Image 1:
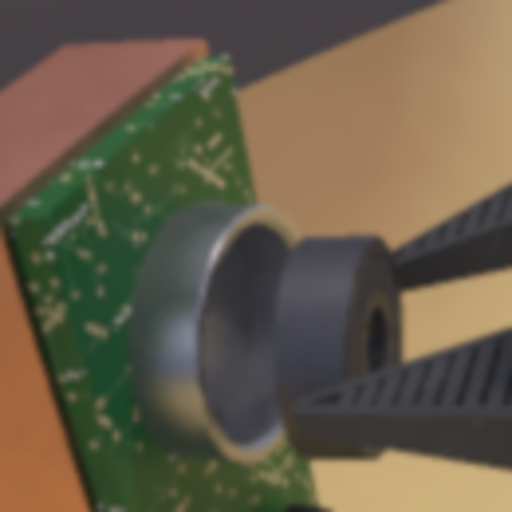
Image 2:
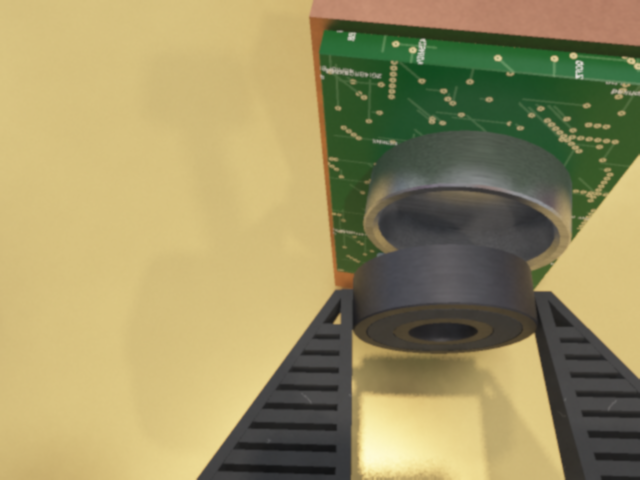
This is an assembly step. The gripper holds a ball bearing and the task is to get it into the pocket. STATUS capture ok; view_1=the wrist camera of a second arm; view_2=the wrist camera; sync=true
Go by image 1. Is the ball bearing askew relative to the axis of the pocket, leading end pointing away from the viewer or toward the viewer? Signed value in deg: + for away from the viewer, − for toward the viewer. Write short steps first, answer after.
Leading end at [309, 348]
10 mm back along its center line: [371, 348]
If it were straight, that would be at [368, 352]
The difference has a component of 3.2 px away from the viewer
At about 2.47 px/mm, that's 3.2 / 2.47 = 1.3 mm
Its tail end leans asin(1.3 / 10) = 7° that way, so its leading end points toward the viewer
=> -7
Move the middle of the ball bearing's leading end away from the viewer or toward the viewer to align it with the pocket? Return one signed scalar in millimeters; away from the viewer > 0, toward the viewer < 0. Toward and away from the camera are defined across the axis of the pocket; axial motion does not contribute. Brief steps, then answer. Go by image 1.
Image 1: leading end at [309, 348], pocket at [261, 335]
Image 2: leading end at [439, 279], pocket at [462, 237]
Let g be the gap along the axis, d the offset away from image 1's camera, and s the offset downward in image 1
s ≈ 1.5 mm
In image 1 it looks 7.8 mm out along the axis: 0.89 g + 0.45 d = 7.8
In image 2 it looks -3.7 mm across the axis (right is positive): 0.76 d - 0.65 s = -3.7
Solving: g = 10.6 mm, d = -3.6 mm
=> +3.6
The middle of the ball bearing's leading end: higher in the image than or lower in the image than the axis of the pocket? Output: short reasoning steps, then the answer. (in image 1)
Leading end at [309, 348], pocket at [261, 335]
Gap along the axis ≈ 10.6 mm
Pushed straight in, it lands at [250, 343]
Its miss has a component of 9.2 px toward the bottom of the picture
Scale that way ≈ 6.16 px/mm
Offset = 9.2 / 6.16 = 1.5 mm
=> lower
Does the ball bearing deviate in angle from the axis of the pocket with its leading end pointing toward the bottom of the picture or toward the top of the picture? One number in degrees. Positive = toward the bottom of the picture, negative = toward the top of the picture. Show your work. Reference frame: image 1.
Leading end at [309, 348]
10 mm back along its center line: [371, 348]
If it were straight, that would be at [368, 352]
The difference has a component of 4.7 px toward the top of the picture
At about 6.41 px/mm, that's 4.7 / 6.41 = 0.7 mm
Its tail end leans asin(0.7 / 10) = 4° that way, so its leading end points toward the bottom of the picture
=> +4
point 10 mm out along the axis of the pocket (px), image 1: [316, 339]
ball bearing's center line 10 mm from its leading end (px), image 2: [442, 327]
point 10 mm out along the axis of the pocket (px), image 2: [458, 281]
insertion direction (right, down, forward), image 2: [0.18, -0.90, 0.41]
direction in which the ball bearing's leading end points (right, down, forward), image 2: [0.03, -0.91, 0.41]
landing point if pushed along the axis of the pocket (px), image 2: [444, 233]
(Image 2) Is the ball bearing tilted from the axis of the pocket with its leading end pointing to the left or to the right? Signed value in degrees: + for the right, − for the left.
-8
